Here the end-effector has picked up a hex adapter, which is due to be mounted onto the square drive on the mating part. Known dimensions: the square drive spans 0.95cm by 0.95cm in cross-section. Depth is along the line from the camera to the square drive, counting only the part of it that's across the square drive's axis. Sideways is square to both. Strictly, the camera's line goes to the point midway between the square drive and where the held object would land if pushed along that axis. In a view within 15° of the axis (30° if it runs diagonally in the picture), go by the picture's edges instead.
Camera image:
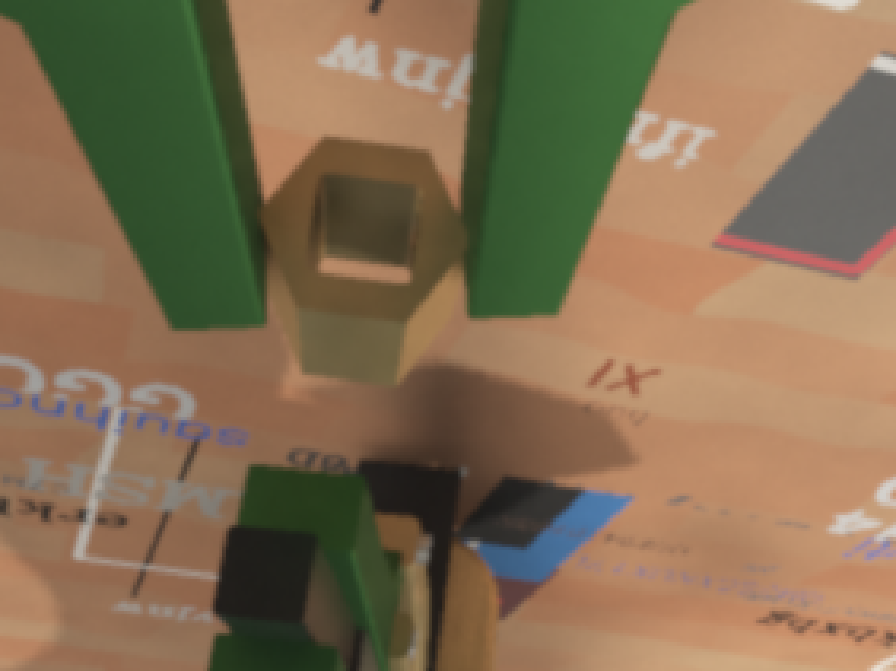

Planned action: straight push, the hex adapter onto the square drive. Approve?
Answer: No. Tilt the hex adapter's tail end 4° to the left and 8° away from the viewer, pivoting on its leading end. Shift the hex adapter 19.1 mm to the left and 23.8 mm toward the viewer. Then guide it straight on.
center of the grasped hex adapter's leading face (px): [360, 305]
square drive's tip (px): [265, 573]
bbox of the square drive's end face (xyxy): [210, 523, 318, 625]
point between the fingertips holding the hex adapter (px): [364, 259]
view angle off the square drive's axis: 16°
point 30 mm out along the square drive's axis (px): [208, 488]
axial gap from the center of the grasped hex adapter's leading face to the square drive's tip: 1.9 mm
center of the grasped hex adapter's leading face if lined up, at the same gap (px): [262, 569]
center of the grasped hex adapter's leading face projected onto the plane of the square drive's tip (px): [361, 312]
